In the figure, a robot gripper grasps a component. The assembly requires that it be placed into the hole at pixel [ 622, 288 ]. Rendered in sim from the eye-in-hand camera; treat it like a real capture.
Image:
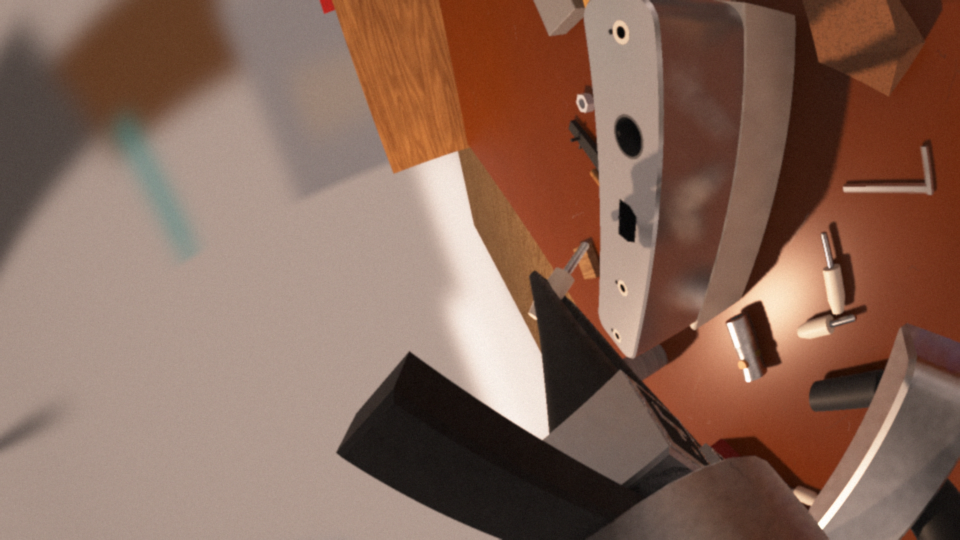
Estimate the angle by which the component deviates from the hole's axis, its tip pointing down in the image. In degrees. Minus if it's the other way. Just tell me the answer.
-31.2
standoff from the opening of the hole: 12 mm
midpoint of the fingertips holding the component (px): (552, 290)
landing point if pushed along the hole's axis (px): (608, 234)
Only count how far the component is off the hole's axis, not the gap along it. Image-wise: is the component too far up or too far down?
Too far up
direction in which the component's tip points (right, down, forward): [0.60, -0.79, 0.15]
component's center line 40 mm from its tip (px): (536, 315)
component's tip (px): (586, 243)
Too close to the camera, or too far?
Too close.
